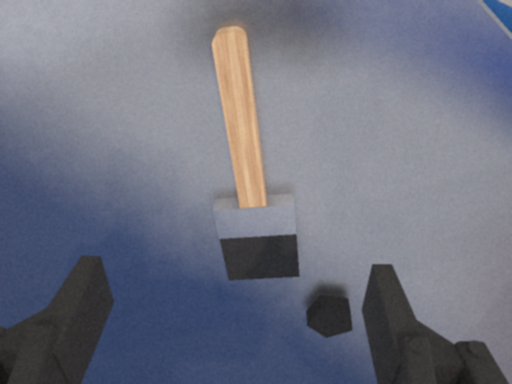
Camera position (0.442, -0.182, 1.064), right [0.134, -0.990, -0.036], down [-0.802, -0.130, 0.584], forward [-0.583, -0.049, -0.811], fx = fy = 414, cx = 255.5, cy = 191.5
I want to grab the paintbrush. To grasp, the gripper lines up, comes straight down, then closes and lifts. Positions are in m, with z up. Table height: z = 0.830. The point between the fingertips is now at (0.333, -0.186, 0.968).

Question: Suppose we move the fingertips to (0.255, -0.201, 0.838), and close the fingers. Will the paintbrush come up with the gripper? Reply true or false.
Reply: true
